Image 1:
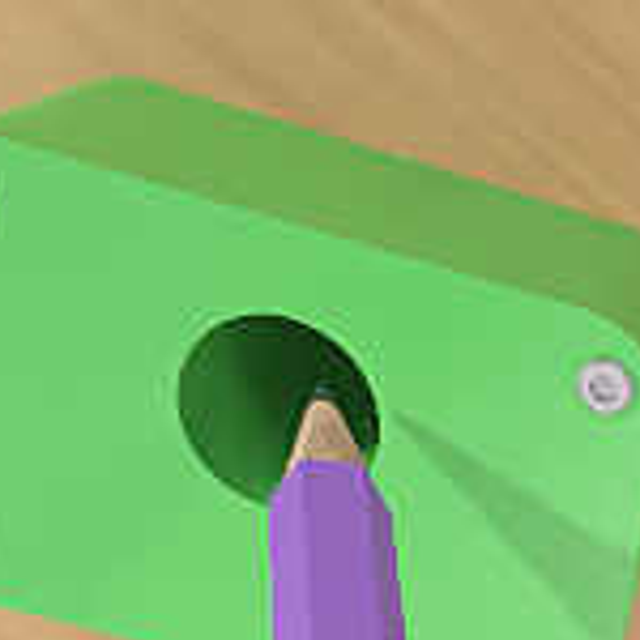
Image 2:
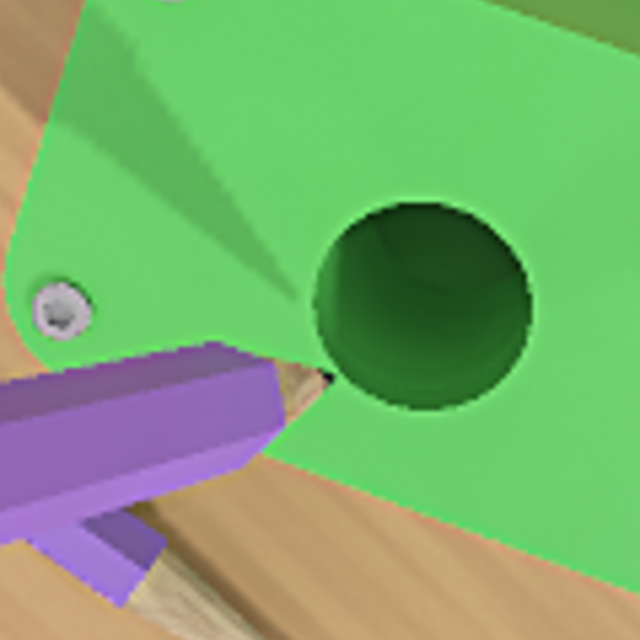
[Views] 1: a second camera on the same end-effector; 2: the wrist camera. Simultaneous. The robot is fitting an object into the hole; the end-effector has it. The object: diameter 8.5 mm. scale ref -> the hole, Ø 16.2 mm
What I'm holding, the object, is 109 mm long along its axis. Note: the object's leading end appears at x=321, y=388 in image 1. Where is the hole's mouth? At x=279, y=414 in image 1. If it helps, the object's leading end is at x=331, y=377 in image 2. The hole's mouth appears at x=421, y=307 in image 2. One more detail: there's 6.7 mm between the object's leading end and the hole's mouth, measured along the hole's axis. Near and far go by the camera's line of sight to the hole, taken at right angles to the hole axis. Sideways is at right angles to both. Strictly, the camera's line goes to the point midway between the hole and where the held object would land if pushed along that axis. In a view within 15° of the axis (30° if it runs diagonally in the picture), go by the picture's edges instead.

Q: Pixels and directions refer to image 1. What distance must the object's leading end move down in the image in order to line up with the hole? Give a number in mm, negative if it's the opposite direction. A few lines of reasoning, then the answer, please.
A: Leading end at x=321, y=388, hole at x=279, y=414
Gap along the axis ≈ 6.7 mm
Pushed straight in, it lands at x=340, y=367
Its miss has a component of 46.3 px up in the image
Scale that way ≈ 12.5 px/mm
Offset = 46.3 / 12.5 = 3.7 mm
=> 3.7
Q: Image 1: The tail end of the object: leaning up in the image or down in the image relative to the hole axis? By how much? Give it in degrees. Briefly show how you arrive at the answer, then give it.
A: Leading end at x=321, y=388
30 mm back along its center line: x=336, y=580
If it were straight, that would be at x=216, y=498
The difference has a component of 91.9 px down in the image
At about 14.67 px/mm, that's 91.9 / 14.67 = 6.3 mm
Its tail end leans asin(6.3 / 30) = 12° that way, so its leading end points up in the image
=> Down, 12 degrees
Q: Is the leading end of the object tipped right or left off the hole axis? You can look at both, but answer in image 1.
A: Left
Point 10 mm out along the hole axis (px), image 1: x=247, y=447
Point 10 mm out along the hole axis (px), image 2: x=406, y=348
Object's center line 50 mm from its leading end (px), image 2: x=16, y=459
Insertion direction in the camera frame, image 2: [0.18, -0.28, 0.94]
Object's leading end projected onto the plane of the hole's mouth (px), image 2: x=344, y=349
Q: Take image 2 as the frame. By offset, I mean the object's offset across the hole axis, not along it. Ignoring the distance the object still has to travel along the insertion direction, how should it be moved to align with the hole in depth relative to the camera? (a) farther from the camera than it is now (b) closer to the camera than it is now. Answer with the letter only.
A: b
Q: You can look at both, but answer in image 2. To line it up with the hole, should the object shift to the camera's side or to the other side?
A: the camera's side
